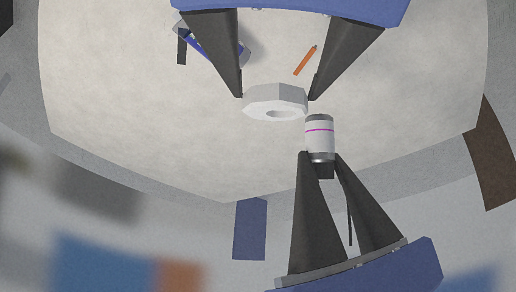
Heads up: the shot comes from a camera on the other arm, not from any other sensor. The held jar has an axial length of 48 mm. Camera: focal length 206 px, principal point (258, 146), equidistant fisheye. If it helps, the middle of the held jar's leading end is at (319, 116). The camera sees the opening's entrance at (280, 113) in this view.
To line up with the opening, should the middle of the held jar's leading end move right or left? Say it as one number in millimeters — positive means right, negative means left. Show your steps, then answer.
Leading end at (319, 116), opening at (280, 113)
Gap along the axis ≈ 4.0 mm
Pushed straight in, it lands at (318, 111)
Its miss has a component of 38.1 px right
Scale that way ≈ 1.25 px/mm
Offset = 38.1 / 1.25 = 30.5 mm
=> -30.5
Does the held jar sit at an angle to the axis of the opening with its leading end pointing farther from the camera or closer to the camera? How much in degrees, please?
0 degrees
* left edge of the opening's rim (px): (266, 114)
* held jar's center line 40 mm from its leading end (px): (320, 168)
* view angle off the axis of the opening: 74 degrees
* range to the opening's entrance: 16.9 cm
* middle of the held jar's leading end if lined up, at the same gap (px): (280, 118)
